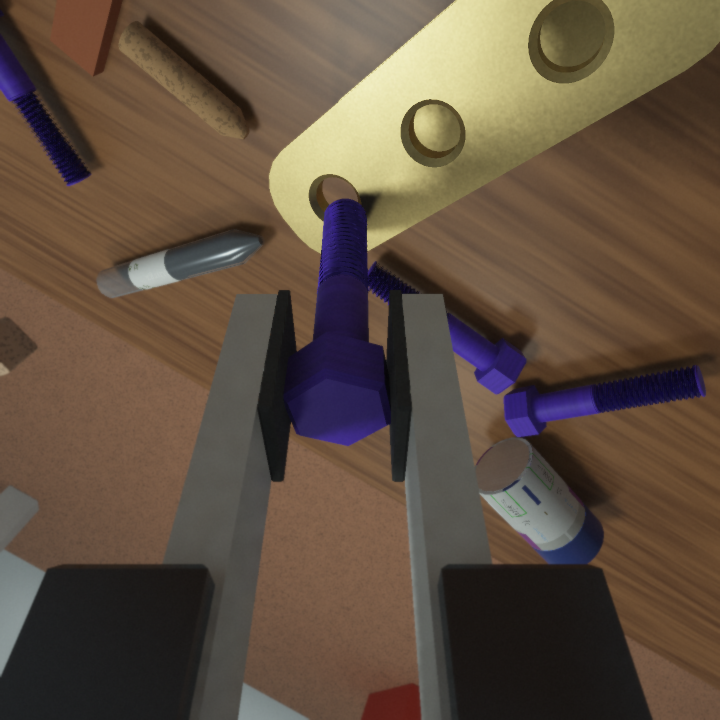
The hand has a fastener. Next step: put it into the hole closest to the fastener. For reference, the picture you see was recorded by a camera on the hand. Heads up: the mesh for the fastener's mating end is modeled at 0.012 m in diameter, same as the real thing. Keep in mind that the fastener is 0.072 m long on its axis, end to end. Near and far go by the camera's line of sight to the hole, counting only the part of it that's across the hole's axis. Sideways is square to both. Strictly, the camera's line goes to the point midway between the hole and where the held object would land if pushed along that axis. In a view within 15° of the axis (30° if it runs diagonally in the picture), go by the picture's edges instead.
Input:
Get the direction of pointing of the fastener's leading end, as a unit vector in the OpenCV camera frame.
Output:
[0.00, -0.69, 0.73]
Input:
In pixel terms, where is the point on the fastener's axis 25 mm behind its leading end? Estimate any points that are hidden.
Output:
(343,268)
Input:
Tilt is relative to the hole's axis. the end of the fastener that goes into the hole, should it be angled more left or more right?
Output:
right
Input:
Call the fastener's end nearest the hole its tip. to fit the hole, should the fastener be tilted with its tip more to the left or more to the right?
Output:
right
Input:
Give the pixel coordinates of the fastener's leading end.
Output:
(345,217)
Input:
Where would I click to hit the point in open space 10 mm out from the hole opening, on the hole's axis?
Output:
(320,218)
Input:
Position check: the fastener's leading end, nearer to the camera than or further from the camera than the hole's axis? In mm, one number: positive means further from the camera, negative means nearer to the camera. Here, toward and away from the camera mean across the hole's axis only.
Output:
0.1
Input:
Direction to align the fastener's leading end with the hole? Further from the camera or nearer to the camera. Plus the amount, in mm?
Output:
0.1 mm nearer
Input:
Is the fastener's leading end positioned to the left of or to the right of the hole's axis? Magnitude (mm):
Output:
4.9 mm right
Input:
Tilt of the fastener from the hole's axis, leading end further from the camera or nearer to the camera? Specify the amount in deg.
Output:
12.8 deg further
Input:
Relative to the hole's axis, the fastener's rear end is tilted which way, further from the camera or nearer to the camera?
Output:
nearer
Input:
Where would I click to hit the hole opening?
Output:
(334,201)
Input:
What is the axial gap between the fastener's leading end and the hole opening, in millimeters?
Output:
2.1
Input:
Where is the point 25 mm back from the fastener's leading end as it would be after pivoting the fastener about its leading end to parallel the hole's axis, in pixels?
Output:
(308,265)
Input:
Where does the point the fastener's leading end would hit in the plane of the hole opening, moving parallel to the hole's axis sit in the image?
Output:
(348,213)
